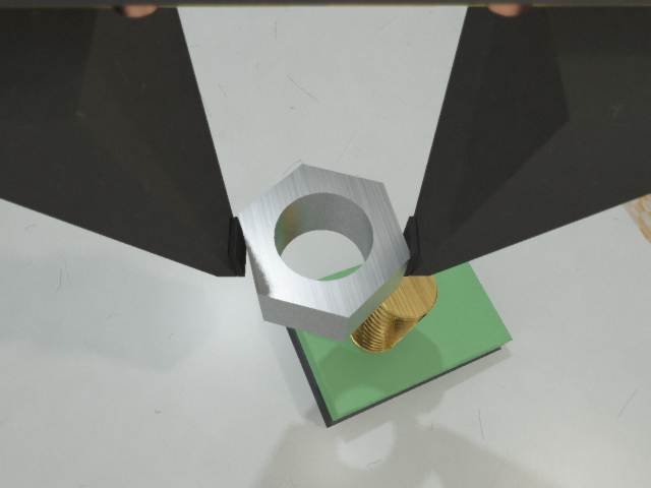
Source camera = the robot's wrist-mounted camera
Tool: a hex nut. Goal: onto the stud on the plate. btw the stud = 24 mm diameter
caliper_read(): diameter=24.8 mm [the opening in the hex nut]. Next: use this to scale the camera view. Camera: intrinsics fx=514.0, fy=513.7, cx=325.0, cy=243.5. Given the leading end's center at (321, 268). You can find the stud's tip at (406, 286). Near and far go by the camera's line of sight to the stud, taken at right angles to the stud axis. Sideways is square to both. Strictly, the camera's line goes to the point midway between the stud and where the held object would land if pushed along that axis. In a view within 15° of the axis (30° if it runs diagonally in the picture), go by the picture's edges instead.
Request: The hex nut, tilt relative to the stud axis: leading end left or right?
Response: right
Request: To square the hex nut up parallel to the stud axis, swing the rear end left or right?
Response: right
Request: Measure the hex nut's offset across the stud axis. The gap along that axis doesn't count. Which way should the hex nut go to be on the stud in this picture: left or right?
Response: right
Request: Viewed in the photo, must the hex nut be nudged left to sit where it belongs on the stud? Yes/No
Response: No
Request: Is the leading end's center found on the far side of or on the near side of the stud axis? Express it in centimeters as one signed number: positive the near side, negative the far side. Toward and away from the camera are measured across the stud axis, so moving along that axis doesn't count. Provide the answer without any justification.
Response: 2.4
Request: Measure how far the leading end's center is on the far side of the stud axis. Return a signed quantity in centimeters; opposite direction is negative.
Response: -2.4
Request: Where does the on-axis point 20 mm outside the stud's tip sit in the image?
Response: (425, 263)
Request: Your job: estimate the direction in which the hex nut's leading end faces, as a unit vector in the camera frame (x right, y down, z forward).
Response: [-0.03, 0.45, 0.89]
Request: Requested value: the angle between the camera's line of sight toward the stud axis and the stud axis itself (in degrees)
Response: 28
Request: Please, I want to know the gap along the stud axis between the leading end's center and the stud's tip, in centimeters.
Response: 2.9
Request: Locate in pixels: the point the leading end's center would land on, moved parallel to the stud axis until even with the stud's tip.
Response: (308, 302)
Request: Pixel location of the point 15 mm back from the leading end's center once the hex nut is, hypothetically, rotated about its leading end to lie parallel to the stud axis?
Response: (330, 245)
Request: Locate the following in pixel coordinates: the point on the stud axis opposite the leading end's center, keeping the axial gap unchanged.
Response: (434, 251)
